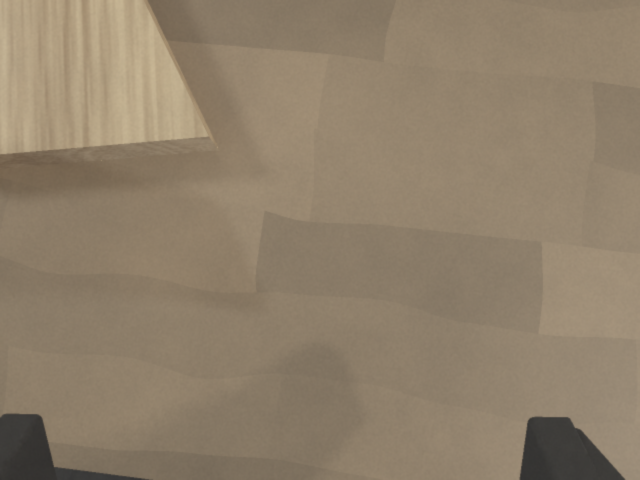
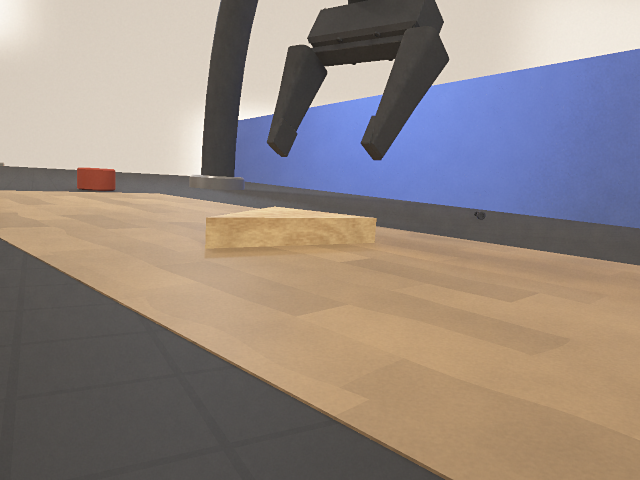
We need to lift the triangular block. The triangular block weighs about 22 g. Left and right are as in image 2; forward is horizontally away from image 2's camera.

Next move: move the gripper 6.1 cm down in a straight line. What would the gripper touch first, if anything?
The table
